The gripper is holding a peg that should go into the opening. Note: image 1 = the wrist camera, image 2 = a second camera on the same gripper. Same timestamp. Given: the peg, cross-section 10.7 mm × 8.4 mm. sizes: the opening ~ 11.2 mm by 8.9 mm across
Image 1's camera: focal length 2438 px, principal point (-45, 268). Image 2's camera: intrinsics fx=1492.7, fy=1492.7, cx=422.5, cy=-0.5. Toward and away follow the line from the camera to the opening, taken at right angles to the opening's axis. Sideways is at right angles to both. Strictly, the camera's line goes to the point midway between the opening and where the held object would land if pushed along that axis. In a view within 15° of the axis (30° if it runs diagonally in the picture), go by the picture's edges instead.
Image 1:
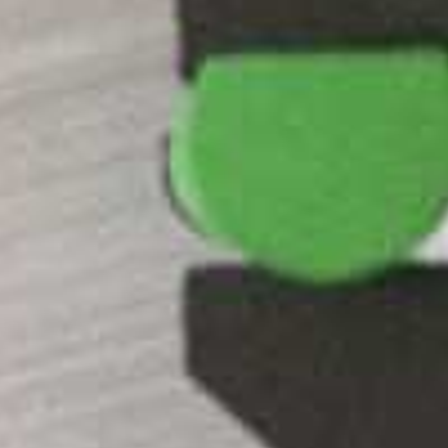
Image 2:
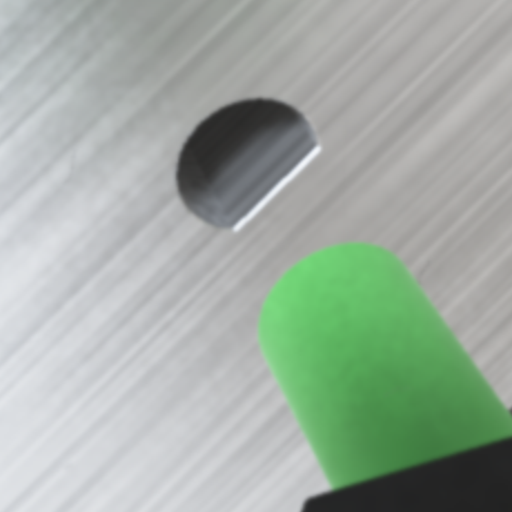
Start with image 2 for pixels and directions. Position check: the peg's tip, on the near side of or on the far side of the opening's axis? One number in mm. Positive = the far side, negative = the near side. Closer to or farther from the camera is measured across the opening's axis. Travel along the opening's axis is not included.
-0.1
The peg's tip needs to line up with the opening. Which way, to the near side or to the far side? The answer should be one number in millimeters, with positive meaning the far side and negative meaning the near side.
0.1
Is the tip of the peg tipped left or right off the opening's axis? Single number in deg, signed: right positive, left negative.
0
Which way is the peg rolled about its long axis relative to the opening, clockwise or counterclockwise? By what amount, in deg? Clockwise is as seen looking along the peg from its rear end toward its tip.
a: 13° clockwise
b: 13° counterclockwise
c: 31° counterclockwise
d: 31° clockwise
a
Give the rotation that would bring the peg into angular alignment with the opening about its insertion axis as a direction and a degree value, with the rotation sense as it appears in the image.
anticlockwise 13 deg
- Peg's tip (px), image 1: (259, 159)
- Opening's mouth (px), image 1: (244, 161)
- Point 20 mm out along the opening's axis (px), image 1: (258, 156)
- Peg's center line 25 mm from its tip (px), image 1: (284, 150)
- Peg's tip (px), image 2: (336, 311)
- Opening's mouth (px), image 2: (249, 165)
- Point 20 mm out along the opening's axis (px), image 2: (339, 314)
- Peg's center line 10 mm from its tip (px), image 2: (393, 406)
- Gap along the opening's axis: 19.7 mm
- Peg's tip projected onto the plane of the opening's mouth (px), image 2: (247, 165)
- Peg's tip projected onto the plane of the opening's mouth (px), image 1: (245, 163)
